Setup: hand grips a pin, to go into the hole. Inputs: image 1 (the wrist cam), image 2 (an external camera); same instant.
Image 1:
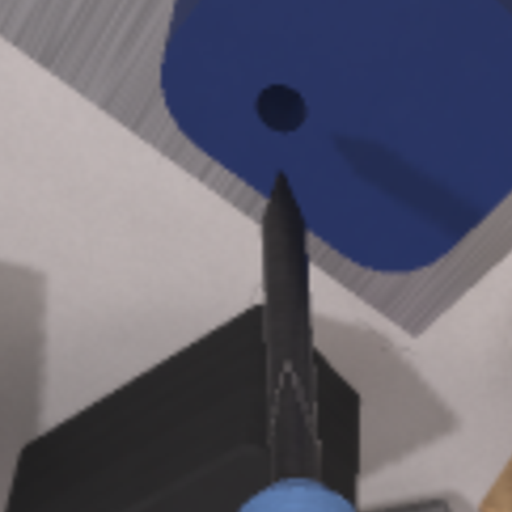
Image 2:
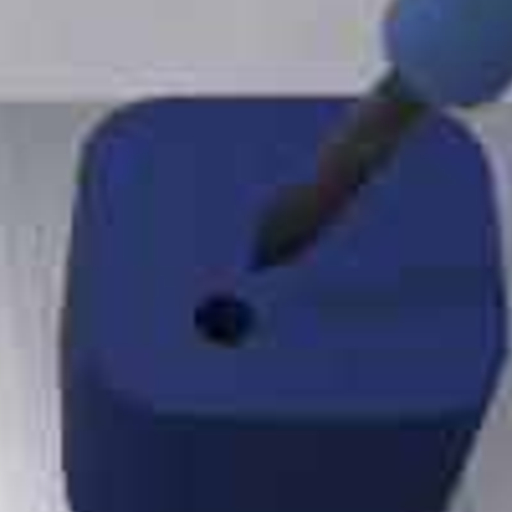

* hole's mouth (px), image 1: (281, 108)
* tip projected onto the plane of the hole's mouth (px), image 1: (286, 122)

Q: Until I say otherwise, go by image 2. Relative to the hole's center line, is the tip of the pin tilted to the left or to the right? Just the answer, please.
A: left
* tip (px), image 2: (253, 268)

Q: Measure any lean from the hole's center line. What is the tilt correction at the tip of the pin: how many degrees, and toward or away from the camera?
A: 5° toward the camera

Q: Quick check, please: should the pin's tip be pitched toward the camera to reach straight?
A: Yes
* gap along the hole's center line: 8.1 mm
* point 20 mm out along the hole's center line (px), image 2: (259, 162)
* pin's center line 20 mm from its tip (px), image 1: (290, 367)
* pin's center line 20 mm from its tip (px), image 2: (362, 144)
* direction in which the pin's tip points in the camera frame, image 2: [-0.18, 0.32, 0.93]
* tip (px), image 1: (280, 173)

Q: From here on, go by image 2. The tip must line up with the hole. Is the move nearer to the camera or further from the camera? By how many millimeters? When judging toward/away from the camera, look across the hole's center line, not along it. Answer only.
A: further, 0.5 mm
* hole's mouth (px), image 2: (225, 319)
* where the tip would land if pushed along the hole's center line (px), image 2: (240, 328)
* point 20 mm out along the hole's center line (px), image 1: (267, 242)

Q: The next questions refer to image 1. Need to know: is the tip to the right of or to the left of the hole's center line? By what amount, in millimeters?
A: right, 0.5 mm
